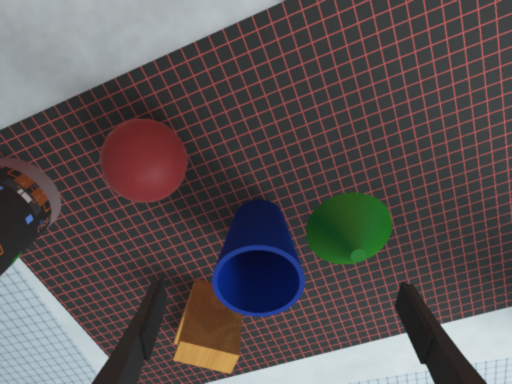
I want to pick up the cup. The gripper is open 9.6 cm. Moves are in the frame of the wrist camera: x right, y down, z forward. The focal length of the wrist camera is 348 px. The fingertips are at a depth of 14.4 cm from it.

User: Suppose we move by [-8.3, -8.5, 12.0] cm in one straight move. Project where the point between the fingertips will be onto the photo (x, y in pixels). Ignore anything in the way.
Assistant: [161, 134]

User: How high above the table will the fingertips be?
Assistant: -0.3 cm

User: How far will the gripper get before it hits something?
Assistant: About 10.2 cm

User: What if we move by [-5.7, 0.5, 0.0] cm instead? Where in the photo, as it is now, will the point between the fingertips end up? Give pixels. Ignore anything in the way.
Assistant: [144, 303]

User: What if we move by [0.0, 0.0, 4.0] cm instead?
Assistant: [275, 270]

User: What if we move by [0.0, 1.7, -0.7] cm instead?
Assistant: [282, 339]

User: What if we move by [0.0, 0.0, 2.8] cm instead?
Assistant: [277, 276]

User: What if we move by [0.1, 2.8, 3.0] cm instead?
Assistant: [279, 331]

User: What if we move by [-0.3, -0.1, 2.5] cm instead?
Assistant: [271, 274]

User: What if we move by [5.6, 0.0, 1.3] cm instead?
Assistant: [402, 283]
